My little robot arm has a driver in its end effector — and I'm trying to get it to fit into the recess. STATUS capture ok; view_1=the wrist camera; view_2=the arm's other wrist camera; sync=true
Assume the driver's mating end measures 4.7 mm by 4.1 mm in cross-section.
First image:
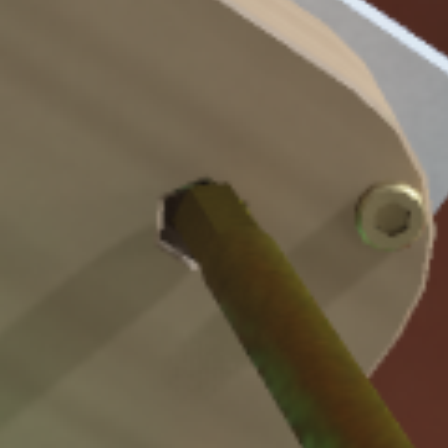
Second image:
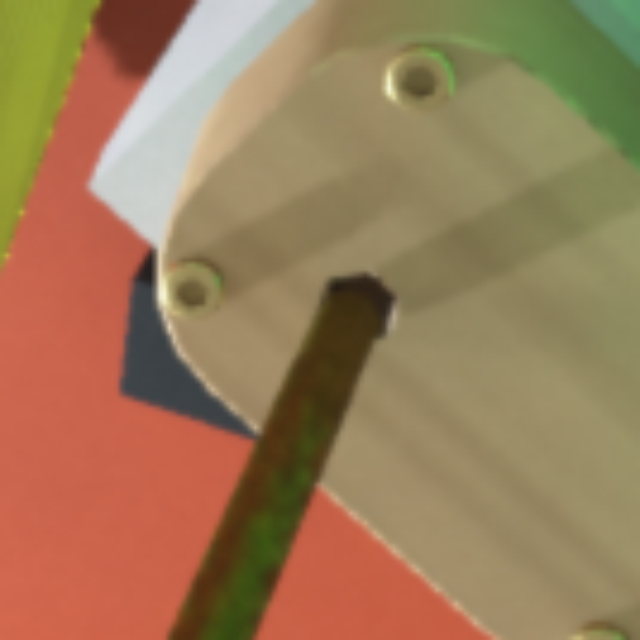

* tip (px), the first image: (210, 214)
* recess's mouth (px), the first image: (200, 223)
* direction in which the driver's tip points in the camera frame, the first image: [-0.35, -0.28, 0.90]
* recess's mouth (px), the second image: (358, 307)
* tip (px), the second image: (349, 316)
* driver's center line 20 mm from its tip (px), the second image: (291, 452)
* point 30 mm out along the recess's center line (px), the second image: (311, 529)
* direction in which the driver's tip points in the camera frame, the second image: [0.33, -0.52, 0.79]
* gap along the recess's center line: 0 mm
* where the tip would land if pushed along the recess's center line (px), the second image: (349, 314)
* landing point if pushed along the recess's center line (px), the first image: (209, 213)
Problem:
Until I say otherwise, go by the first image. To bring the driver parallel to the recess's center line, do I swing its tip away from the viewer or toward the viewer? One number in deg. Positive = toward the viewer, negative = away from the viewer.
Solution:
-1.7
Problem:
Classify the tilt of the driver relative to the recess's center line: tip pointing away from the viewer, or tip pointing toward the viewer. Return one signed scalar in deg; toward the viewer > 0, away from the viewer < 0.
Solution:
1.7
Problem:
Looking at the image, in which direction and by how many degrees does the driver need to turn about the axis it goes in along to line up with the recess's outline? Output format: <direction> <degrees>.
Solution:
counterclockwise 19.9
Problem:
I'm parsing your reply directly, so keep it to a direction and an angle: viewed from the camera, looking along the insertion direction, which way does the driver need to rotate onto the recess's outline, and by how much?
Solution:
counterclockwise 19.9°
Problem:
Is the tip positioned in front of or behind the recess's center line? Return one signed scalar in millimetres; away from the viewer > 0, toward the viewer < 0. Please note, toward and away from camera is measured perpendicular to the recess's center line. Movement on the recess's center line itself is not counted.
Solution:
0
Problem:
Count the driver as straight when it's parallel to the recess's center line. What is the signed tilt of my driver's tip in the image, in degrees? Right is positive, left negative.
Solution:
-4.7°
